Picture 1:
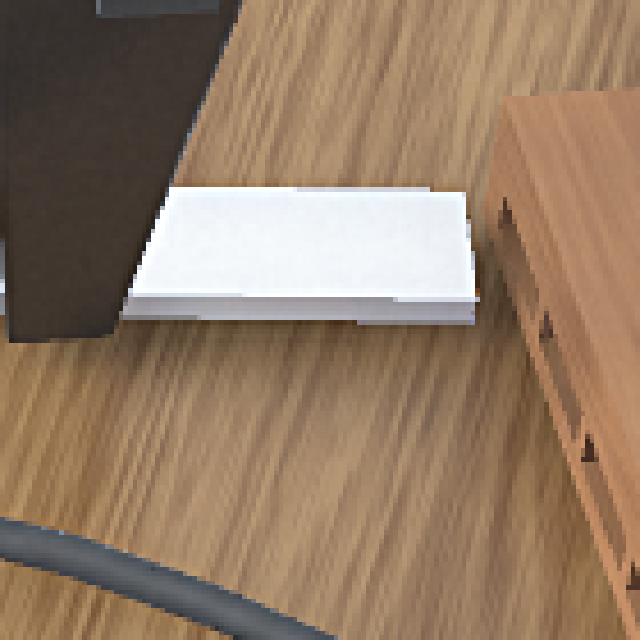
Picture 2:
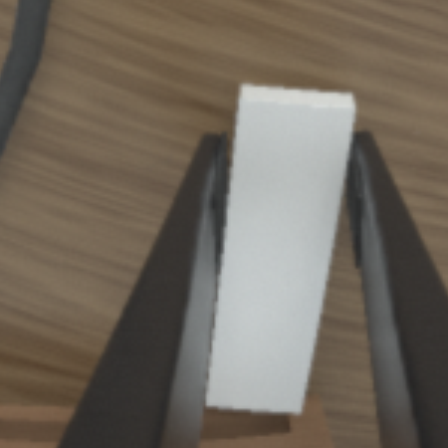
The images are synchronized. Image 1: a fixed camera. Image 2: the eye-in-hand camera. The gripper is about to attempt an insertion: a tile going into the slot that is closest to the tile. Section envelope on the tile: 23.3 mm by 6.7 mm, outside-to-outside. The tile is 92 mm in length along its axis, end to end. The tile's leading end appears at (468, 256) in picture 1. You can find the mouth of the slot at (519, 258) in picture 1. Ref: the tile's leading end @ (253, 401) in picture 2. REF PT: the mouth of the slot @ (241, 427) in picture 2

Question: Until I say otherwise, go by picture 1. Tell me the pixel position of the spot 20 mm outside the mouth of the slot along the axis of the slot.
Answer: (406, 267)
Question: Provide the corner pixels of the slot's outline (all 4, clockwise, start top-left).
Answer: (504, 193), (539, 292), (533, 325), (498, 225)
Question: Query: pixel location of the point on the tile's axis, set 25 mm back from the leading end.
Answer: (324, 254)
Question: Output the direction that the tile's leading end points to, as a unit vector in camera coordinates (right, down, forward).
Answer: [1.00, 0.02, 0.07]
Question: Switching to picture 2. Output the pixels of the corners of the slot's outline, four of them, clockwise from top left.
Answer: (191, 420), (287, 412), (291, 433), (193, 441)
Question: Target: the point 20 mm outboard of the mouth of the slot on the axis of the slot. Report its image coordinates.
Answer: (238, 377)
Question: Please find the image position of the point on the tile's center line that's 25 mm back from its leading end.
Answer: (263, 335)
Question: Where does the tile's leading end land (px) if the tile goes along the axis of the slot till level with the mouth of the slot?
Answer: (254, 420)
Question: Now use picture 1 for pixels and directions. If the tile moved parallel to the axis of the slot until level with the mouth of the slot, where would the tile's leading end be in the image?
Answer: (512, 253)
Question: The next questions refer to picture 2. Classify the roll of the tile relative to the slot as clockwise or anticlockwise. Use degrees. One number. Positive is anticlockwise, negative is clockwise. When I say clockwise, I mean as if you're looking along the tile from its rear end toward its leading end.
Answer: -8
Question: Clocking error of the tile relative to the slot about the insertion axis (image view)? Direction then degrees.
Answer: CW 8 deg
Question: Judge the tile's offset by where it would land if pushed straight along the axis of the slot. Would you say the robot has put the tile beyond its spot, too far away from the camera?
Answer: Yes
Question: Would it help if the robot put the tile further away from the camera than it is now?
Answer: No
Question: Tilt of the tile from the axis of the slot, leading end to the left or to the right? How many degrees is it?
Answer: 7 deg left
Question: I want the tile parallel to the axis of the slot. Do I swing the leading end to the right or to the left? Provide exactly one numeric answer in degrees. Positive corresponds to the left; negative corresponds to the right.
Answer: -7
